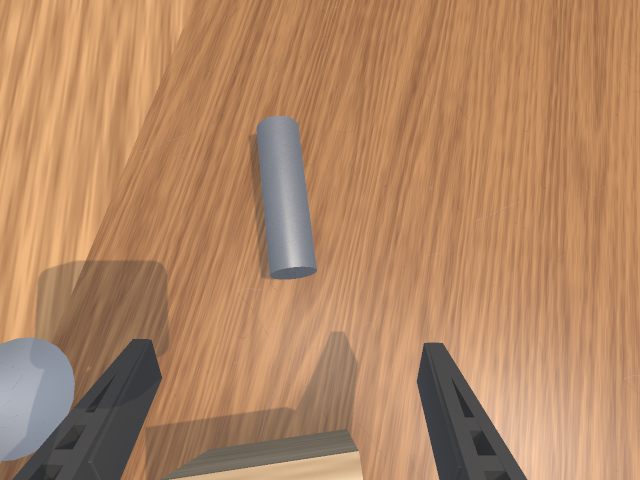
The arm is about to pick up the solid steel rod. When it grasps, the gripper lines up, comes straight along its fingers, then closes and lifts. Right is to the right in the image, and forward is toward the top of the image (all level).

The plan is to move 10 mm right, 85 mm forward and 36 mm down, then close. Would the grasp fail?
No.

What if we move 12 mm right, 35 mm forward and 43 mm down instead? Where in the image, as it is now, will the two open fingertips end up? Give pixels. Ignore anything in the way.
(230, 279) and (418, 281)
